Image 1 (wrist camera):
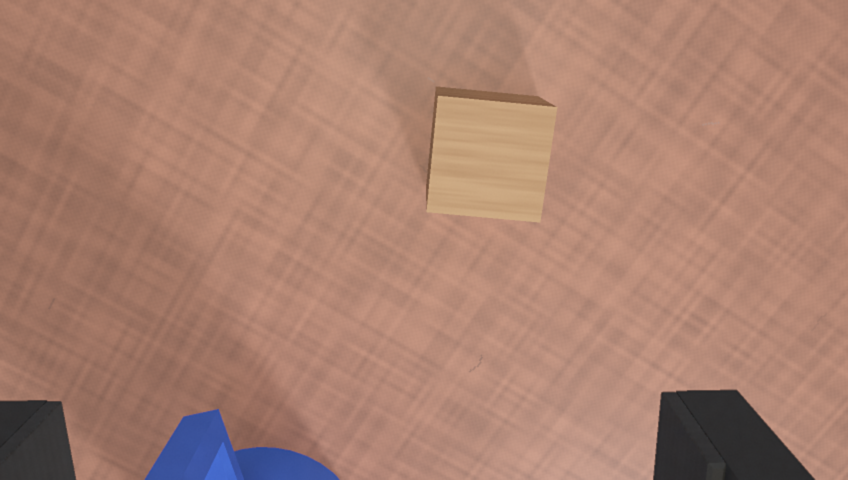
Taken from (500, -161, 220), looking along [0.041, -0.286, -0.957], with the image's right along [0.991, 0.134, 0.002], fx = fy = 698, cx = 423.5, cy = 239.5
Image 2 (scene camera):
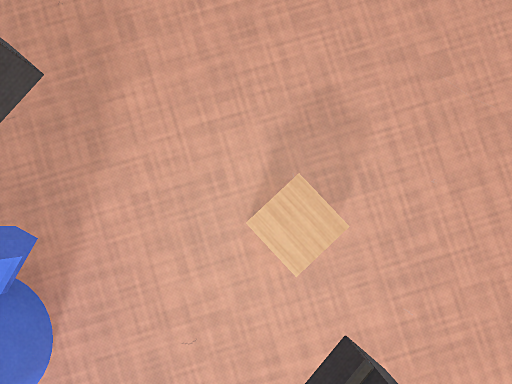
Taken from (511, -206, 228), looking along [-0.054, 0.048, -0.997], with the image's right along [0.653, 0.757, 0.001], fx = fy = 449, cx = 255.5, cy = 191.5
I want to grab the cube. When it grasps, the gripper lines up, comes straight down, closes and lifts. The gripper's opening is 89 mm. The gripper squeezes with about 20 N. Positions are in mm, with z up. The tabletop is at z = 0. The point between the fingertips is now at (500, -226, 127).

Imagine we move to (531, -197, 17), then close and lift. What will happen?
It's held firmly, and lifts cleanly.
